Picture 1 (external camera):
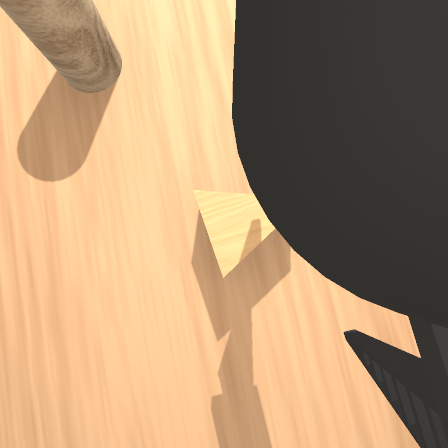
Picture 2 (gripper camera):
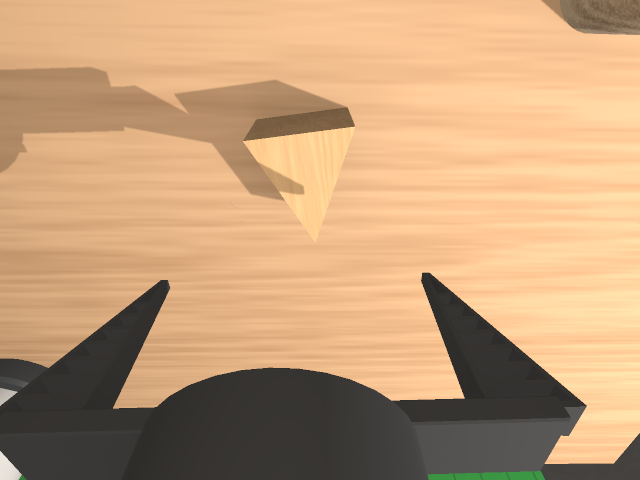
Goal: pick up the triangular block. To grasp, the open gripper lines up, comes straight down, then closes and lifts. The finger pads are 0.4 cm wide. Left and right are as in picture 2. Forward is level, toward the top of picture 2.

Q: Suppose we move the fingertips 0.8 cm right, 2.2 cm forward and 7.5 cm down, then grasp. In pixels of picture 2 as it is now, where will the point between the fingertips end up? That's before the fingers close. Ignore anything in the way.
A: (314, 161)

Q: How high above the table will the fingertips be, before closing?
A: 2.1 cm

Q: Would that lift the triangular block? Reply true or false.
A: true
